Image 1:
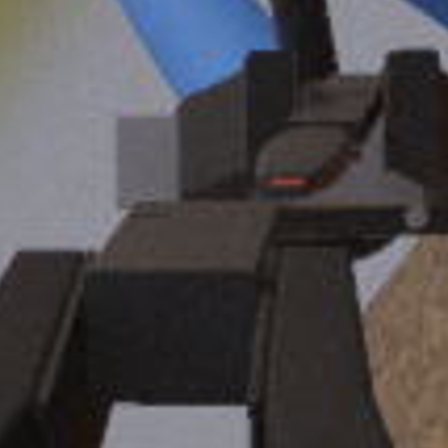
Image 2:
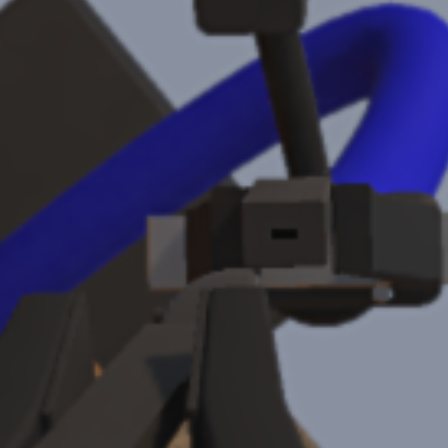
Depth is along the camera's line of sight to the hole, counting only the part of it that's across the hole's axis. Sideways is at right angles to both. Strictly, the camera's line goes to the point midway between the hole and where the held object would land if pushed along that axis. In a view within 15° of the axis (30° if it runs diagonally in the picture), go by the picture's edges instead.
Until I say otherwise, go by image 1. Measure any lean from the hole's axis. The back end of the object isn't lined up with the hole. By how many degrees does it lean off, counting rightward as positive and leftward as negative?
+4°
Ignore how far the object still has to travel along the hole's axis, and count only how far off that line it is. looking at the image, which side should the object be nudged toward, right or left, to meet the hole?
left
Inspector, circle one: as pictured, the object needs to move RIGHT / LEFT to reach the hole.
Left
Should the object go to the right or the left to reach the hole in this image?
The left
